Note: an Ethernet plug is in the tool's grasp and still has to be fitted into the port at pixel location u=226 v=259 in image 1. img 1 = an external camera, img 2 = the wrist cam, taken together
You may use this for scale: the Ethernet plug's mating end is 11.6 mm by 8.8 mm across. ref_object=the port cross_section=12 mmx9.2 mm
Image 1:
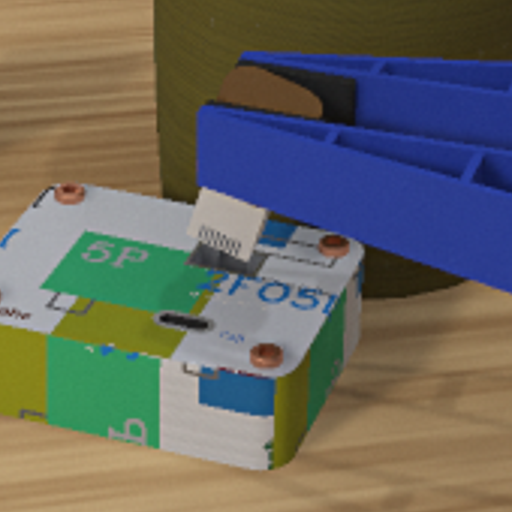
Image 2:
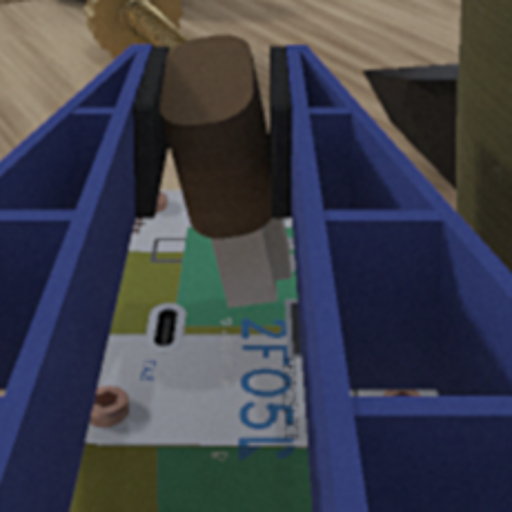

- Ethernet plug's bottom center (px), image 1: [223, 237]
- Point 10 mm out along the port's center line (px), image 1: [228, 211]
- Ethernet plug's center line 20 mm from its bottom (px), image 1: [251, 157]
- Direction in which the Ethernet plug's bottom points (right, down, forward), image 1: [-0.29, 0.74, 0.61]
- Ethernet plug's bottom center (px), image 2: [252, 270]
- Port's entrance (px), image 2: [315, 327]
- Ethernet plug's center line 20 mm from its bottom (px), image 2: [226, 161]
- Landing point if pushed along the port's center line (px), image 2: [252, 338]
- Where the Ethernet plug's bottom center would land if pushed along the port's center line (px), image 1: [222, 287]

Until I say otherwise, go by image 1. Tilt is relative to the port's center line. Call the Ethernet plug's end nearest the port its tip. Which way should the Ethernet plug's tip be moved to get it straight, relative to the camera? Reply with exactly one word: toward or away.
toward

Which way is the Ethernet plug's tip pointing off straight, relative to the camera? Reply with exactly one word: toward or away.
away

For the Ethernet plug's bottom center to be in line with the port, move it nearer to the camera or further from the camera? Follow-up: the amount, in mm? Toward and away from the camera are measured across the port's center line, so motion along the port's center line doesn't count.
9.3 mm further

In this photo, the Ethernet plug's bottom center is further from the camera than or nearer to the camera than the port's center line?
Nearer

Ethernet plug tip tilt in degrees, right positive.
-13

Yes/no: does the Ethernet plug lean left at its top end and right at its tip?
no

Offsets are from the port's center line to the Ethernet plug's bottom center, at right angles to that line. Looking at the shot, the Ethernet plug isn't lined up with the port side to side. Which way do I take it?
Right

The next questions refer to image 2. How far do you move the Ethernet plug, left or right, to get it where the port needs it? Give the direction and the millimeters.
9.0 mm right

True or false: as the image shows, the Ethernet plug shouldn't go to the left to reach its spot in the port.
True
